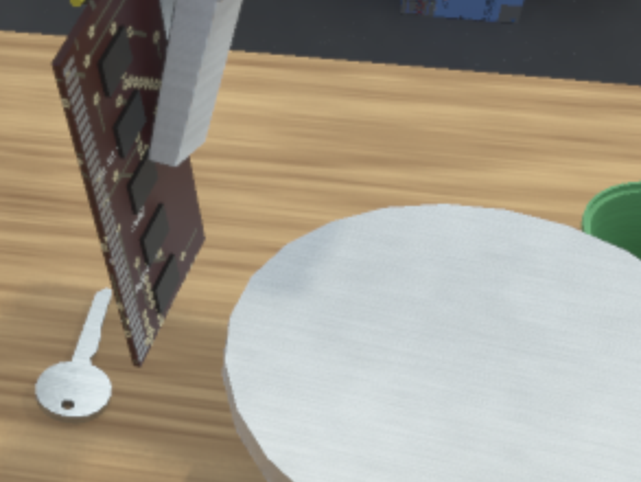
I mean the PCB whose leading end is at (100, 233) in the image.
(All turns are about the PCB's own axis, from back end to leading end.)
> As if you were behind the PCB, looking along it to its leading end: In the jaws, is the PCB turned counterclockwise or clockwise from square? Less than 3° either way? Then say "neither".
Clockwise
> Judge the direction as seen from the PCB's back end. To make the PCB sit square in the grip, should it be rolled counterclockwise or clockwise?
Counterclockwise
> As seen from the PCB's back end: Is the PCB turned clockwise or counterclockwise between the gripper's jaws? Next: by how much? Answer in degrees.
Clockwise, 8°
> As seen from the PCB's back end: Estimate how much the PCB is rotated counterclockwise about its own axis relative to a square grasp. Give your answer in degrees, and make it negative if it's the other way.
-8
